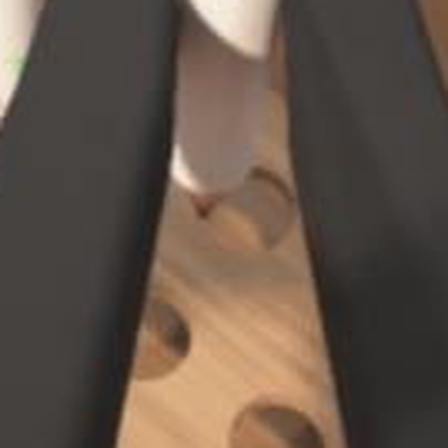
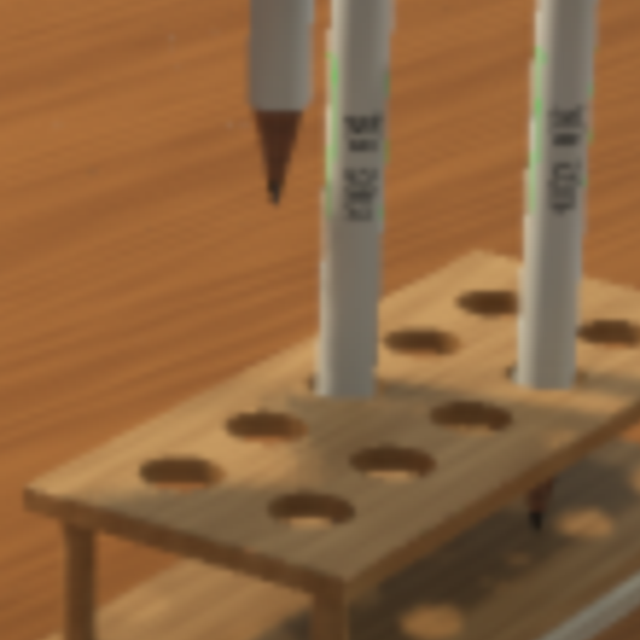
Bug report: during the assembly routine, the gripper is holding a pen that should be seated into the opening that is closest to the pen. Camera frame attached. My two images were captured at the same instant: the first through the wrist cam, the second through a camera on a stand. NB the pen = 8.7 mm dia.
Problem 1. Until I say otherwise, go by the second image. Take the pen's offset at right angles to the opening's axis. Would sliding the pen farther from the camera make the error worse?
No
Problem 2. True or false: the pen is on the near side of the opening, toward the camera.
True
